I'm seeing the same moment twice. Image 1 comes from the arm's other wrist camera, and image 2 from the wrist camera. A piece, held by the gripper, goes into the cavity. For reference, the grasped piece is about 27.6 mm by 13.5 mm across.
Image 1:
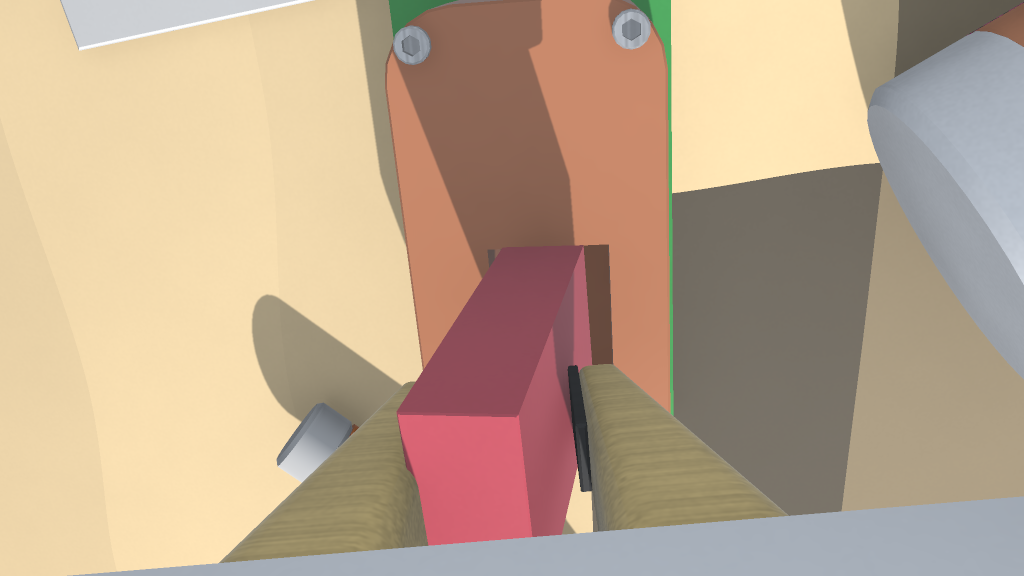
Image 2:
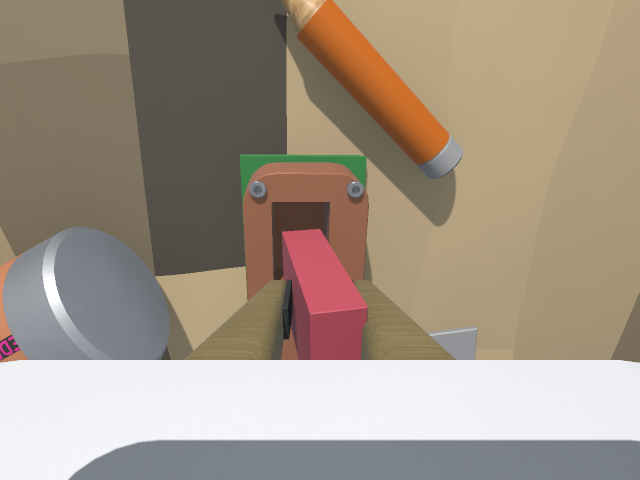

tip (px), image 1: [549, 322]
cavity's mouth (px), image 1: [553, 339]
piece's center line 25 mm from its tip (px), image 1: [520, 395]
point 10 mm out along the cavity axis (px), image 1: [551, 365]
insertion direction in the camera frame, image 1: [0.09, -0.38, 0.92]
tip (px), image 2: [301, 265]
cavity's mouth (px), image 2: [300, 247]
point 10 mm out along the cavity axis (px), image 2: [302, 258]
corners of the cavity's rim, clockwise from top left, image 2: [271, 201], [330, 201], [327, 288], [273, 289]
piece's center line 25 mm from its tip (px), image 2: [315, 300]
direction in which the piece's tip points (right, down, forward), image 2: [-0.21, -0.36, 0.91]
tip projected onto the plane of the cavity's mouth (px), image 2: [301, 260]
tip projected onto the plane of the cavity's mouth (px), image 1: [551, 311]
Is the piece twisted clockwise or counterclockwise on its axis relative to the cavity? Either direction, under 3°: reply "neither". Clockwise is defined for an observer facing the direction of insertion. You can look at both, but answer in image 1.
neither
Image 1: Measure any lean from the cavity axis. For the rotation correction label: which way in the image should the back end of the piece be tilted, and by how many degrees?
Right, 6.7°
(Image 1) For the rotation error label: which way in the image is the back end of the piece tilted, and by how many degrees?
Left, 6.7°
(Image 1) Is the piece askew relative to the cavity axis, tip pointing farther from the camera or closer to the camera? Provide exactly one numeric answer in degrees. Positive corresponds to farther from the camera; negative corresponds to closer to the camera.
-1.2
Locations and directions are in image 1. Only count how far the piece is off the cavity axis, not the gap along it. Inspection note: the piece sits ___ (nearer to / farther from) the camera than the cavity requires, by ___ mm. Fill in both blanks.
Nearer to, 5.3 mm
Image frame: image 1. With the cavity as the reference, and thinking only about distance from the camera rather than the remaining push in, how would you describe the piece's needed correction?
Further from the camera
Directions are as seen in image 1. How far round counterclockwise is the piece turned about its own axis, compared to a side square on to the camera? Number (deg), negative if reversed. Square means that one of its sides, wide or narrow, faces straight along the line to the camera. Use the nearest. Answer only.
+24.3
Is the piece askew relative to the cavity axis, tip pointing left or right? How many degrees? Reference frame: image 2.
6.7° left
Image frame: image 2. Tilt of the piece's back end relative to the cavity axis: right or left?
right
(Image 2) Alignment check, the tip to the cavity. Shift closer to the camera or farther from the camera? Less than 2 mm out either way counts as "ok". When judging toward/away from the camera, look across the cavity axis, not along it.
closer
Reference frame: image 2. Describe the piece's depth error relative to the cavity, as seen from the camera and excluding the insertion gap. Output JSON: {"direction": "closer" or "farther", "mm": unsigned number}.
{"direction": "farther", "mm": 5.3}
